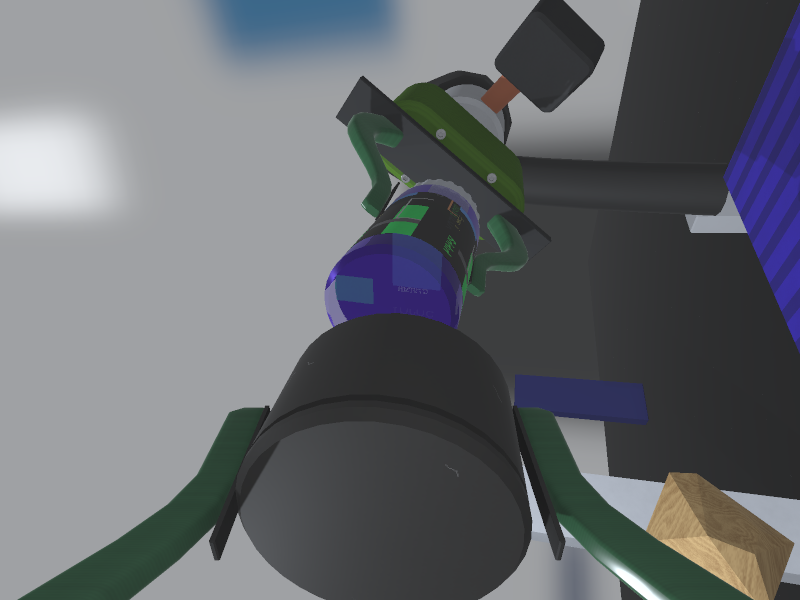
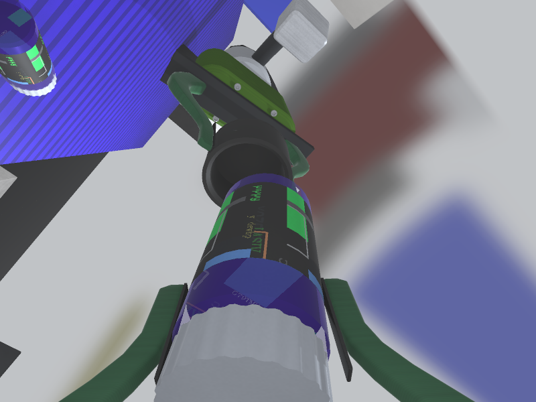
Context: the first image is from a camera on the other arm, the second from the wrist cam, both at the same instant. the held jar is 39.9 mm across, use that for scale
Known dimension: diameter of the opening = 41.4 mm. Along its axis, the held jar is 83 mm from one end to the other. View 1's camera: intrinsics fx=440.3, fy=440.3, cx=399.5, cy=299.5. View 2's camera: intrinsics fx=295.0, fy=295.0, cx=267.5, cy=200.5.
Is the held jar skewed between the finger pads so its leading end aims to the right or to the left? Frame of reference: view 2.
Right
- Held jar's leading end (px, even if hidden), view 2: [266, 211]
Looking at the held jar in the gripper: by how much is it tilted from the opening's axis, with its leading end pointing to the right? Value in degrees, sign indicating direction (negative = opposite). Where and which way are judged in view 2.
4.9
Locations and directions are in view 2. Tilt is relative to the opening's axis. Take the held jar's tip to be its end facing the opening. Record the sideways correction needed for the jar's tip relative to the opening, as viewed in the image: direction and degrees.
Left, 4.9°
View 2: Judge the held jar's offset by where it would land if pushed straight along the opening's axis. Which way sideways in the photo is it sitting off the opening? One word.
right
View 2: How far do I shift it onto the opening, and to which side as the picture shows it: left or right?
9.8 mm to the left
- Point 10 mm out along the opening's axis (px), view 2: [247, 189]
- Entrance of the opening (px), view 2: [247, 180]
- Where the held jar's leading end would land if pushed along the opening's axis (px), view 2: [265, 176]
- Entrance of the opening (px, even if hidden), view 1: [398, 410]
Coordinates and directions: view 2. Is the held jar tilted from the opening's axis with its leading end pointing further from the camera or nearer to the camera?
Further
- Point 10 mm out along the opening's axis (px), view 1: [402, 383]
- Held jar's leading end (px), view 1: [387, 312]
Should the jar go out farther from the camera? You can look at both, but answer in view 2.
Yes
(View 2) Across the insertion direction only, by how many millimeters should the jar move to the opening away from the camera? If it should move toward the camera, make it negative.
+2.3 mm
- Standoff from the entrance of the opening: 31.9 mm
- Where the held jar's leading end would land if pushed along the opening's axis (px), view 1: [368, 381]
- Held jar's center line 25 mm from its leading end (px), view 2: [262, 245]
